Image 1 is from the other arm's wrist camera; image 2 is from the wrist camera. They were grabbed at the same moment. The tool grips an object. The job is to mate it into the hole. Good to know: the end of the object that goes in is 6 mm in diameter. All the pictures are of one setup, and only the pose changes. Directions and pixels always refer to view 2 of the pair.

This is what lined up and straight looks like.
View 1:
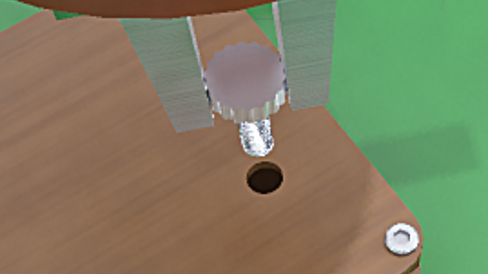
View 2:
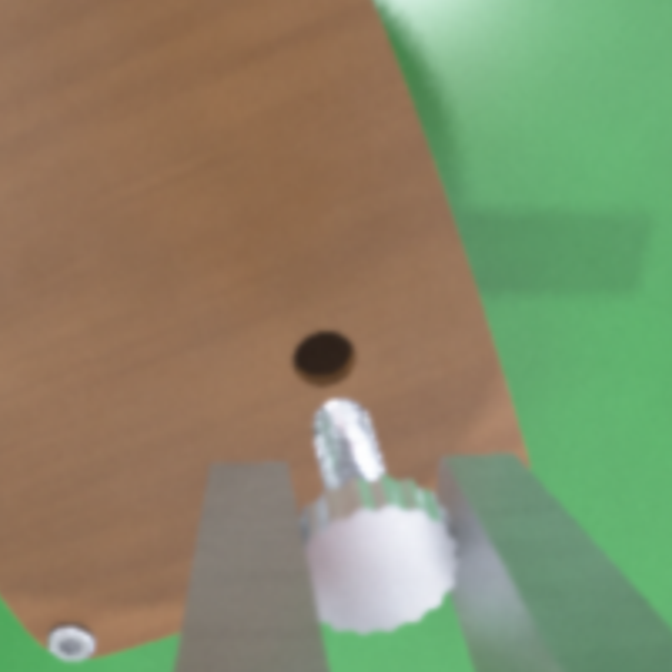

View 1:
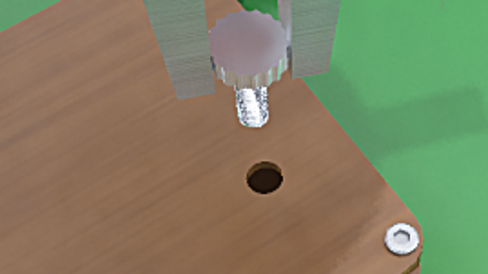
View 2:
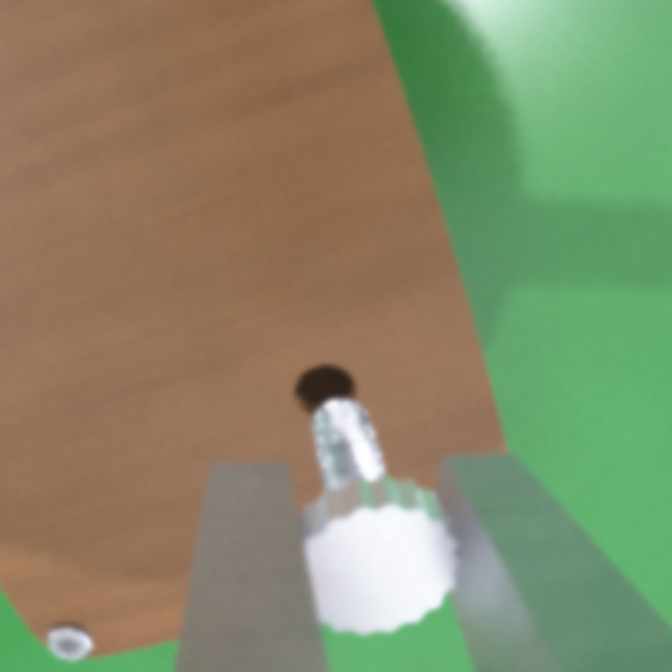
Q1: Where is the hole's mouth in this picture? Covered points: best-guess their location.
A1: [325, 391]

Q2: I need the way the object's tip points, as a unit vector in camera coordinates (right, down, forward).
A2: [-0.01, -0.49, 0.87]

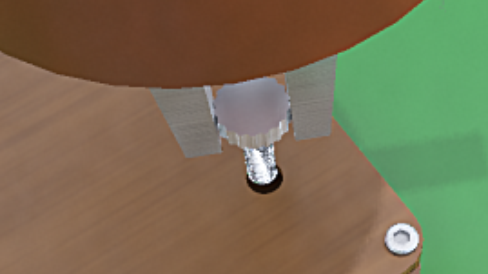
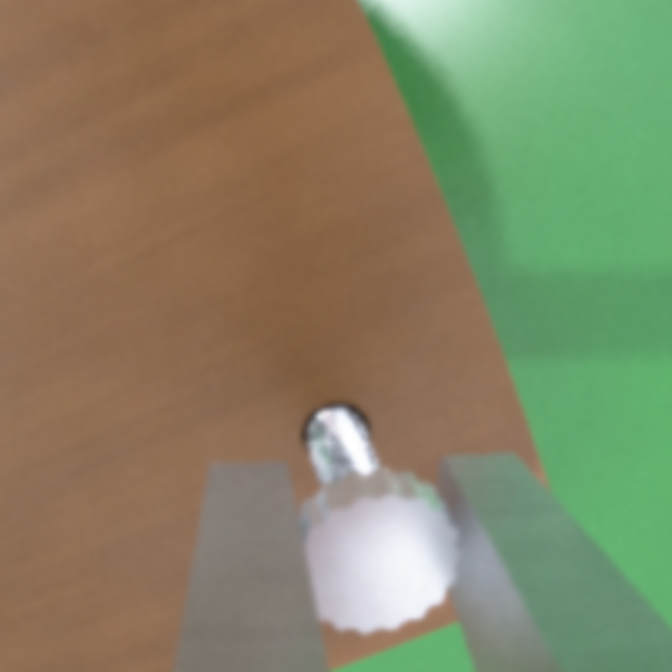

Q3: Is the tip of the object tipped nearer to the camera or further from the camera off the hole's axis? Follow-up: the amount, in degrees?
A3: 3.1 deg further

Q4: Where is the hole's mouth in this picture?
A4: [336, 433]

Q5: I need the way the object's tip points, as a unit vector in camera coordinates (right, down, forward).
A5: [-0.04, -0.42, 0.91]
